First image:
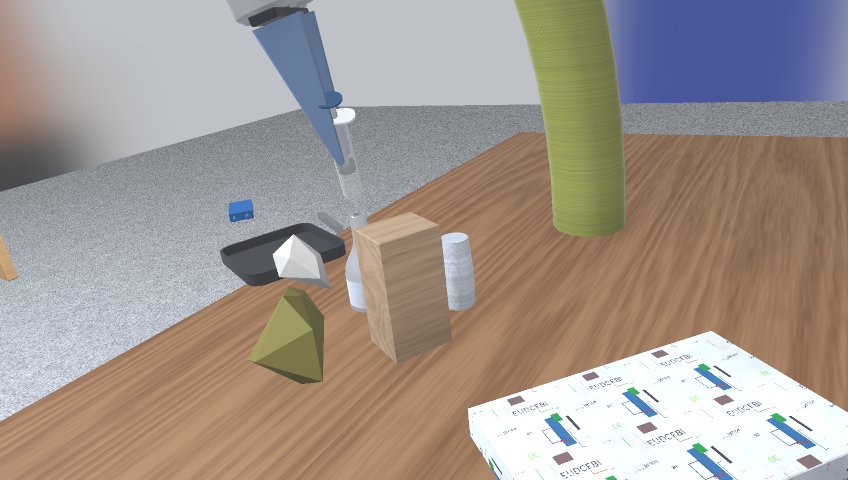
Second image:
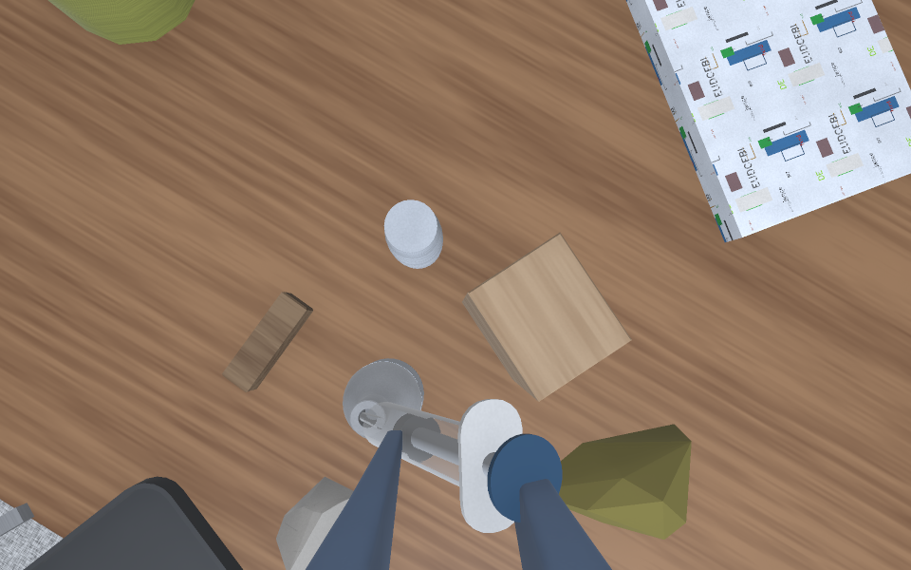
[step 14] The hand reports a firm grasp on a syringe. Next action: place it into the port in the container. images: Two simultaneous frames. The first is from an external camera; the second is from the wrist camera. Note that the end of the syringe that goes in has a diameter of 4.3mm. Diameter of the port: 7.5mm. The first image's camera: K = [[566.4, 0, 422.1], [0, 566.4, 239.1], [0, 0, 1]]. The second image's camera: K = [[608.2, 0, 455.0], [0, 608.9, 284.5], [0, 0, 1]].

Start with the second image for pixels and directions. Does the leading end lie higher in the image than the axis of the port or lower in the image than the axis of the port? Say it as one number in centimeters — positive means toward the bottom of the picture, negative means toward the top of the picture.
-0.1

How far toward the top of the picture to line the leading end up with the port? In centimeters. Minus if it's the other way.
-0.1

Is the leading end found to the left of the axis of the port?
yes

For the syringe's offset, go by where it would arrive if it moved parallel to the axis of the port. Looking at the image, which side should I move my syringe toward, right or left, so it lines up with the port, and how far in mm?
Right, 1 mm
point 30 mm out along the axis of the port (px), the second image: (356, 431)
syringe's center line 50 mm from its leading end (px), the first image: (346, 168)
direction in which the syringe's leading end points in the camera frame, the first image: [0.10, 0.66, 0.75]
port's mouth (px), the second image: (367, 418)
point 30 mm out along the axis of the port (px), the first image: (352, 180)
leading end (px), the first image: (358, 212)
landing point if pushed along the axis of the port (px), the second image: (364, 416)
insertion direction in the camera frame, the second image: [-0.01, 0.07, 1.00]
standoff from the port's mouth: 0.1 cm
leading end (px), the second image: (363, 416)
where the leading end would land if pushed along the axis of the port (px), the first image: (358, 213)
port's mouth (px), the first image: (357, 214)
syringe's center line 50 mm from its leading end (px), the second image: (413, 435)

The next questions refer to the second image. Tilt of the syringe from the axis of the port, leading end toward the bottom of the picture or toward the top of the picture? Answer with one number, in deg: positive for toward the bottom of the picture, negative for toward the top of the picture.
1

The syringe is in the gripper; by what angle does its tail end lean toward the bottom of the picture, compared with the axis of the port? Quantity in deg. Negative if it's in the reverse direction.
-1

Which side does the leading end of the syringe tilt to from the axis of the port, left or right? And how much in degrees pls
left, 26°

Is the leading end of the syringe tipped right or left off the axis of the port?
left
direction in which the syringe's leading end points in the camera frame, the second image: [-0.46, 0.07, 0.89]

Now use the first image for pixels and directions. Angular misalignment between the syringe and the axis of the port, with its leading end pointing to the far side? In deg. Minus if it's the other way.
26
